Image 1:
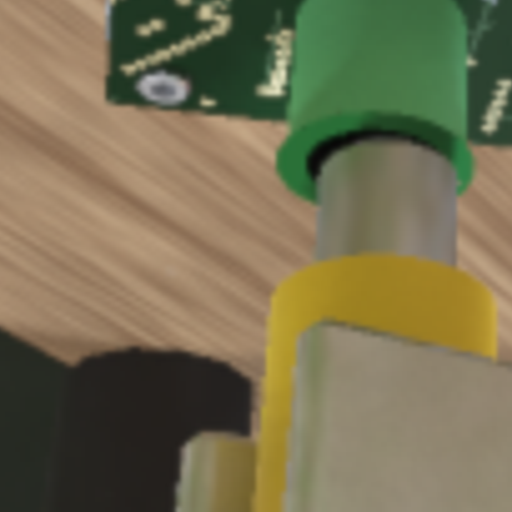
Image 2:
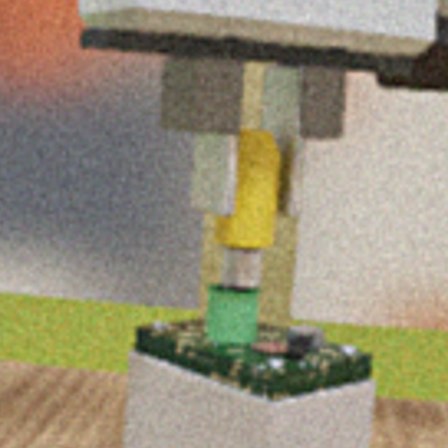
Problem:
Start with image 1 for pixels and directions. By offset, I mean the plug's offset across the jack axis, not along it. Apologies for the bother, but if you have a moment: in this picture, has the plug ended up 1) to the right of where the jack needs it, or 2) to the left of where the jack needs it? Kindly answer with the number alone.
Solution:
1
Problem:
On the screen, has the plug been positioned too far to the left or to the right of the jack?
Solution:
It has been positioned too far to the right.
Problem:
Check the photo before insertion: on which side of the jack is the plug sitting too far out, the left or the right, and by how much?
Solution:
The right, 1.2 mm
